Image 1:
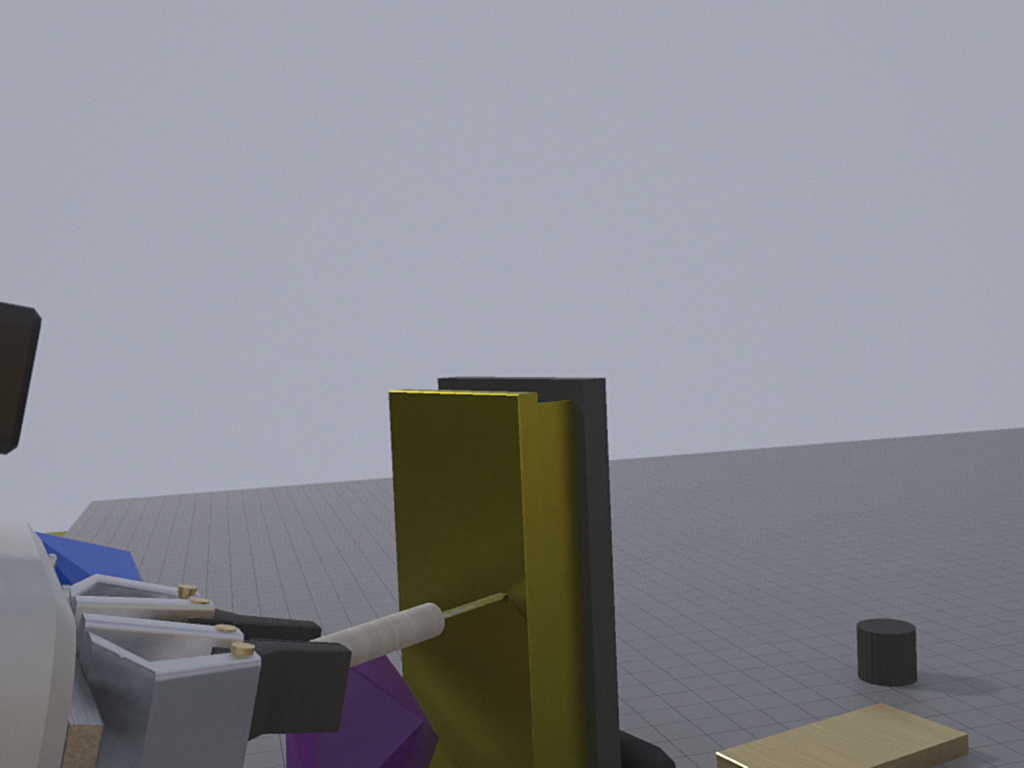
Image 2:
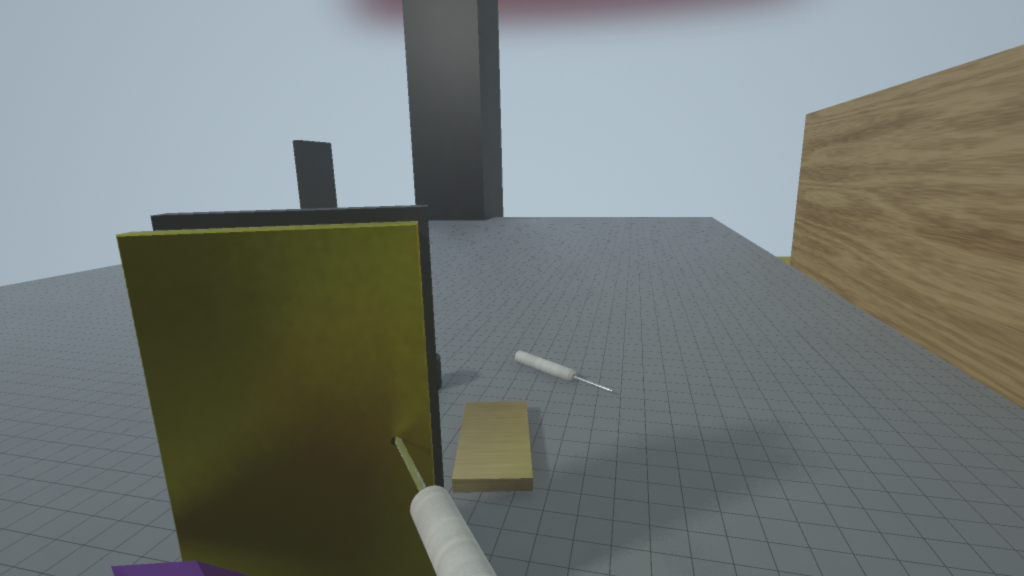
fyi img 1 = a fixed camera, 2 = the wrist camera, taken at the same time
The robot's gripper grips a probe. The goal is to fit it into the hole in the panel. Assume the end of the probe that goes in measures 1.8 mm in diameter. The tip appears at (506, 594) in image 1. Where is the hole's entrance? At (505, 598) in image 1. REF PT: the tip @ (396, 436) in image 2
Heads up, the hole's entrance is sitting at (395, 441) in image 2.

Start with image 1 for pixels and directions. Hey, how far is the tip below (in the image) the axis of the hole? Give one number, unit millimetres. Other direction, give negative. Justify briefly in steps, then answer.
Tip at (506, 594), hole at (505, 598)
Gap along the axis ≈ 0.2 mm
Pushed straight in, it lands at (506, 594)
Its miss has a component of 4.1 px toward the top of the picture
Scale that way ≈ 3.48 px/mm
Offset = 4.1 / 3.48 = 1.2 mm
Answer: -1.2
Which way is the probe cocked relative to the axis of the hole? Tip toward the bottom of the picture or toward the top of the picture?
Up
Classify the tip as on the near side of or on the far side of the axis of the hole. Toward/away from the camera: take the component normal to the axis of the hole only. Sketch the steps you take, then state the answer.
Image 1: tip at (506, 594), hole at (505, 598)
Image 2: tip at (396, 436), hole at (395, 441)
Let g be the gap along the axis, d the offset away from image 1's camera, and s the offset downward in image 1
s ≈ -1.2 mm
In image 1 it looks -0.3 mm out along the axis: 0.81 g + 0.59 d = -0.3
In image 2 it looks 0.1 mm across the axis (right is positive): -0.89 d + 0.46 s = 0.1
Solving: g = 0.2 mm, d = -0.7 mm
Answer: Near side
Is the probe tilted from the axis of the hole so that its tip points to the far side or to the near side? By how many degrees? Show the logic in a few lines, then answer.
If it were straight, the probe would be seen about 54° from end-on
It's seen about 38° from end-on
Its rear end leans 54 - 38 = 16° to the near side, so its tip points to the far side
Answer: Far side, 16°
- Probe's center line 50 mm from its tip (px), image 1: (390, 633)
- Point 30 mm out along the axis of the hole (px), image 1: (420, 619)
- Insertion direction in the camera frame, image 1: [0.78, -0.06, 0.62]
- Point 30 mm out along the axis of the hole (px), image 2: (387, 511)
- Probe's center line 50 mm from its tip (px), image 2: (454, 552)
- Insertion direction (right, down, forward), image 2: [-0.17, -0.22, 0.96]
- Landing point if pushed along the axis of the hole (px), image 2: (396, 436)
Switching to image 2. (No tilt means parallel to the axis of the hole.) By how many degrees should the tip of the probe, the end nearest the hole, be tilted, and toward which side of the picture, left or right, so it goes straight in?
15° to the right
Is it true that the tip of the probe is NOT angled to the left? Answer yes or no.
no
